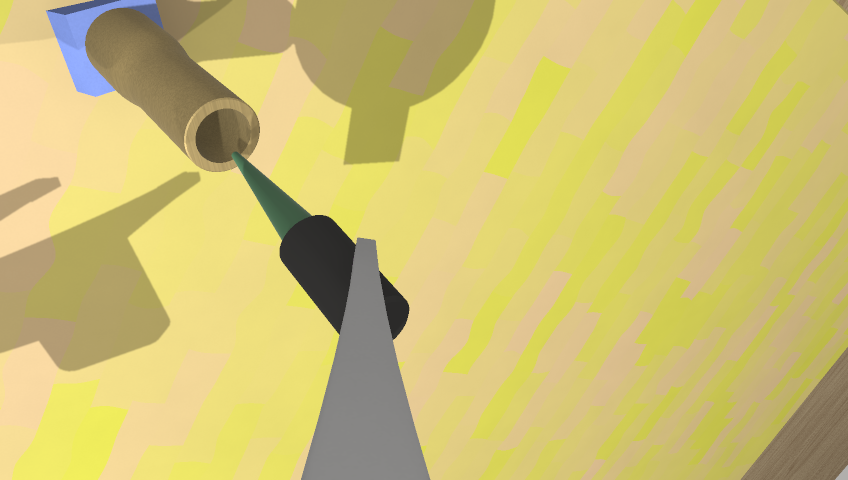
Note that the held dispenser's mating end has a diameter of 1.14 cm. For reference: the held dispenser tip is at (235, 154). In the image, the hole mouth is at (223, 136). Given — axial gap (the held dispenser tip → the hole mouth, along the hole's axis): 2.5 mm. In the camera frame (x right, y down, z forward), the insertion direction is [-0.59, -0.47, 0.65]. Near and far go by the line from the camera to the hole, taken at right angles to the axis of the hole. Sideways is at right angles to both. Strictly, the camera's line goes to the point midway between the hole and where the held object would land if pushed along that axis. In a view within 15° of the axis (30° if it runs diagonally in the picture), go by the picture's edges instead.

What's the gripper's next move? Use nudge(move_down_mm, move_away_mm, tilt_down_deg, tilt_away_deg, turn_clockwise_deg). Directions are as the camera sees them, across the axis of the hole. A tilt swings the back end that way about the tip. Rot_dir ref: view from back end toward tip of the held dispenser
nudge(-1.8, -5.6, -4, -5, 0)
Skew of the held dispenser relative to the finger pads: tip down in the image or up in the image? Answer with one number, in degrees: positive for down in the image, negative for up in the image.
-6
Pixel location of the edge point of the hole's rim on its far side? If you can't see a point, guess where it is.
(241, 153)
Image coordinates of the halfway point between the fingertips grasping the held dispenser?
(356, 293)
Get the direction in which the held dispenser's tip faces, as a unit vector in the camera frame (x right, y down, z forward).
[-0.57, -0.56, 0.60]
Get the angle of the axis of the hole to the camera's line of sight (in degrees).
33°
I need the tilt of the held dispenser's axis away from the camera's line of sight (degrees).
39°
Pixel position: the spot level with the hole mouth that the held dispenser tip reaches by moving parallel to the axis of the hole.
(231, 151)
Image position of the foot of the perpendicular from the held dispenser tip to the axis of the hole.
(227, 139)
